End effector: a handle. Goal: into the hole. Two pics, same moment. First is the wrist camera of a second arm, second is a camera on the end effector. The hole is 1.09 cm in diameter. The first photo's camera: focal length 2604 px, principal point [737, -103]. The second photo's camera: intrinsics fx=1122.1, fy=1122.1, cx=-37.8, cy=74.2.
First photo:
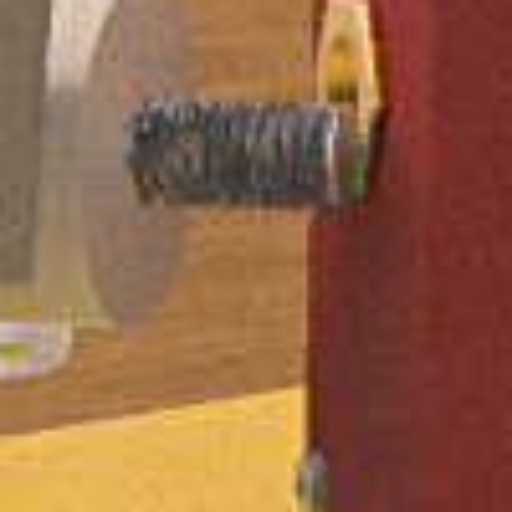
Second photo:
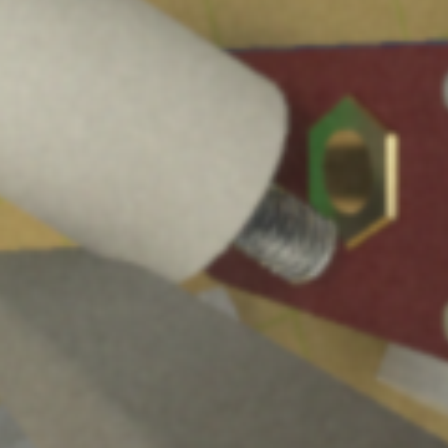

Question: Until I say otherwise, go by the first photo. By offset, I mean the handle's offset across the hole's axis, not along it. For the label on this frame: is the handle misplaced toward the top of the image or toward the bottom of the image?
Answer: Bottom

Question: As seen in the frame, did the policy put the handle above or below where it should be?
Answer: Below

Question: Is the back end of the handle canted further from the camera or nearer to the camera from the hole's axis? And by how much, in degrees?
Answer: Further, 31 degrees

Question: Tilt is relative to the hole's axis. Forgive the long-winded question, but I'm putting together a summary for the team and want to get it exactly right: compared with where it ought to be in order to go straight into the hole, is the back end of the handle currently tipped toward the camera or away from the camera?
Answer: Away

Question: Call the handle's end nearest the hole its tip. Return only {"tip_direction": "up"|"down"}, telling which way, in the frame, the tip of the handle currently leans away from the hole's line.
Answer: {"tip_direction": "down"}

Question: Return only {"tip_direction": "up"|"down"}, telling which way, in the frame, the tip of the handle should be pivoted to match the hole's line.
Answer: {"tip_direction": "up"}

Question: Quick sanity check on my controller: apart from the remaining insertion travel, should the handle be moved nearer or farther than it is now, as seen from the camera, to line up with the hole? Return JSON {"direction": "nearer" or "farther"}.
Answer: {"direction": "farther"}

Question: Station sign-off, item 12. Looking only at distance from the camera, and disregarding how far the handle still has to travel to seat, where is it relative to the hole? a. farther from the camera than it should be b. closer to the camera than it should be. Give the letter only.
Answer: b

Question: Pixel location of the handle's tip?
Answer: [349, 156]

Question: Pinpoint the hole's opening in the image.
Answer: [342, 91]

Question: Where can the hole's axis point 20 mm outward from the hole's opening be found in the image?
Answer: [125, 97]

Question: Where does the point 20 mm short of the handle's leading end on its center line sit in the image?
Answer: [130, 151]

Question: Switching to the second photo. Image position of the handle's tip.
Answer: [311, 251]

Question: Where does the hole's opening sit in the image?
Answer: [346, 171]

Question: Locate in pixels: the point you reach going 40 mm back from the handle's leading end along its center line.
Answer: [73, 99]

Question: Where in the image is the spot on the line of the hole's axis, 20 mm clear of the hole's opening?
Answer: [211, 175]

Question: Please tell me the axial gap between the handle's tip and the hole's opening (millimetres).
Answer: 2.5 mm

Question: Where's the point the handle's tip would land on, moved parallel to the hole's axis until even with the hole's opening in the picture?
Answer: [327, 250]

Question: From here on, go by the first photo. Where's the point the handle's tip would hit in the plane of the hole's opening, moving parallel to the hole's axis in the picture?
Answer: [376, 155]

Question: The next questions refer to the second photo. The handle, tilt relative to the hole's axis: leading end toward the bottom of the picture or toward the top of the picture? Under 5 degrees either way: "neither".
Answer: Down

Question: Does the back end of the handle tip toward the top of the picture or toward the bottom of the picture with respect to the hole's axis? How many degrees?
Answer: Up, 31 degrees
